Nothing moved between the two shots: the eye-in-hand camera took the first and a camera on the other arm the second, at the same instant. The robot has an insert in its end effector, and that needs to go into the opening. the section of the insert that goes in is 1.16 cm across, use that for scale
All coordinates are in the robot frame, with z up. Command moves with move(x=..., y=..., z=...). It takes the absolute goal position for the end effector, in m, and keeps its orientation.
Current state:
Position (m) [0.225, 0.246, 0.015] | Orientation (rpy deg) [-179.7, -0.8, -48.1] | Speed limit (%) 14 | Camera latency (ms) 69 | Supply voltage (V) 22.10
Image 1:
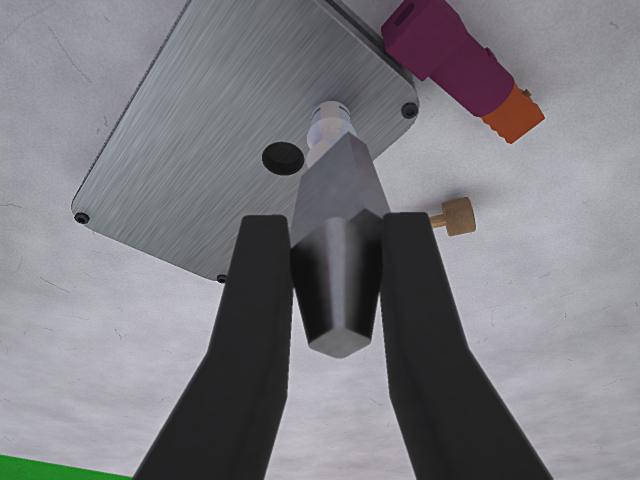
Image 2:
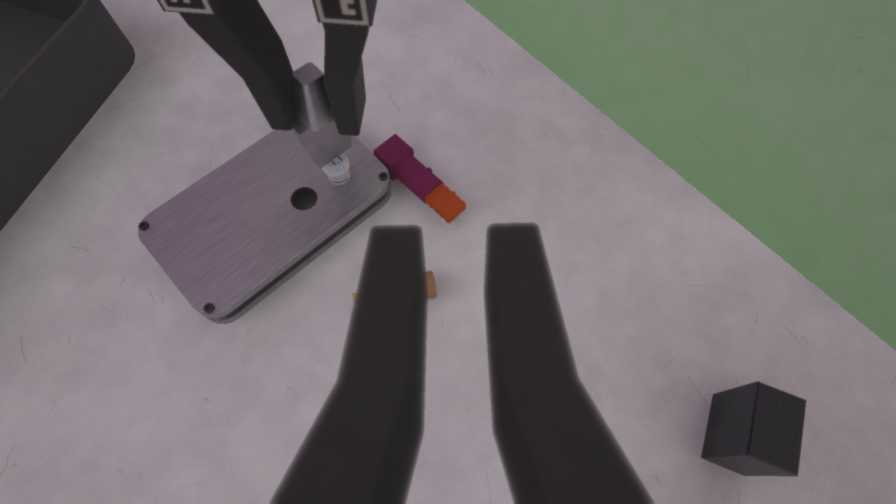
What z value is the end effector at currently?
0.015
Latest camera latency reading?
69 ms
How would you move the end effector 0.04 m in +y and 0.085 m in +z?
move(x=0.225, y=0.286, z=0.100)
